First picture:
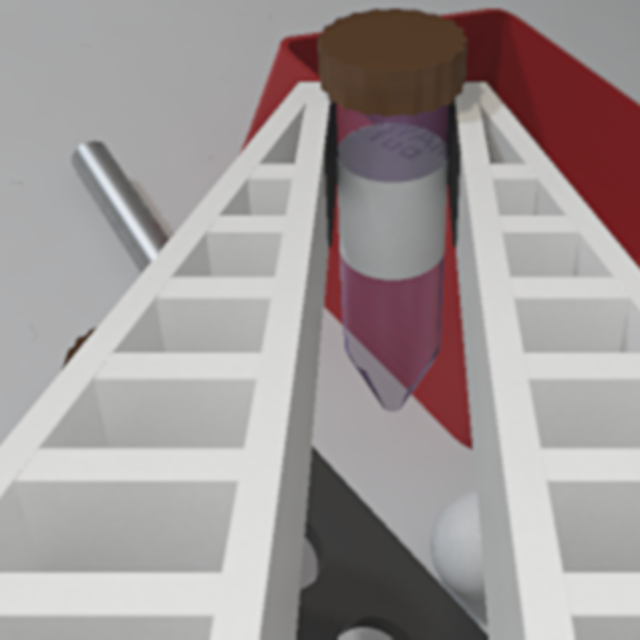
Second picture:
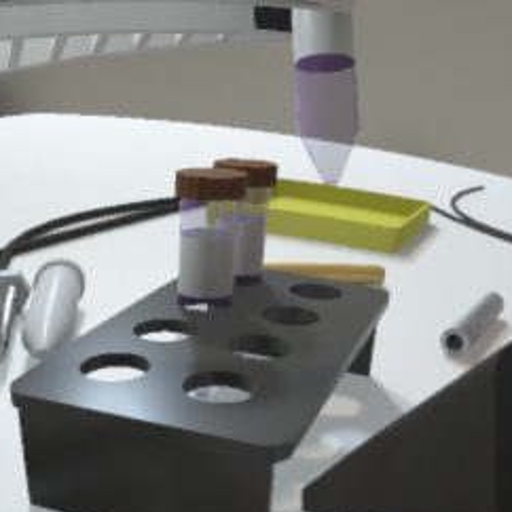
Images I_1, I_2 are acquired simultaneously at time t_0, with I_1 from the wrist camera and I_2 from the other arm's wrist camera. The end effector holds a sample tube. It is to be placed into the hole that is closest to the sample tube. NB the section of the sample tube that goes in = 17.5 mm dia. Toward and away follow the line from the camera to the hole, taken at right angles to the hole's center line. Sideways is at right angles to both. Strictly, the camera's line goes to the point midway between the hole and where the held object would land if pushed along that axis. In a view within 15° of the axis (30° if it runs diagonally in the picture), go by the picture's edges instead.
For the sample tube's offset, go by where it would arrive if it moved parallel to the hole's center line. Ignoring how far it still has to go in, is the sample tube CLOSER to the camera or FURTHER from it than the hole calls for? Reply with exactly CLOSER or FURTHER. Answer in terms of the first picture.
FURTHER
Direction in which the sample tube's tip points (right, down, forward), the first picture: [0.00, 0.85, 0.53]
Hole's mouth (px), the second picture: x=290, y=315
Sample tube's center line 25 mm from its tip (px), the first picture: x=392, y=301
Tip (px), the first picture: x=392, y=402
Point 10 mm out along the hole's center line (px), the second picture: x=293, y=285
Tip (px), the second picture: x=331, y=183
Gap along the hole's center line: 43.6 mm
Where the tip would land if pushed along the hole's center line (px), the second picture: x=315, y=322
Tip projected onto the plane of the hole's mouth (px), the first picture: x=317, y=536
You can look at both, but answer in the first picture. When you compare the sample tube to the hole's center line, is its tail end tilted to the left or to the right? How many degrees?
20 deg left
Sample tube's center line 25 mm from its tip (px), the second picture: x=326, y=101
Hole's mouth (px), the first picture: x=282, y=548
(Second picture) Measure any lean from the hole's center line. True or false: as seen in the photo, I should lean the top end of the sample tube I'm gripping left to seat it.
False
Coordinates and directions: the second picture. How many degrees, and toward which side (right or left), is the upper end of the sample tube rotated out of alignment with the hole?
9° to the left
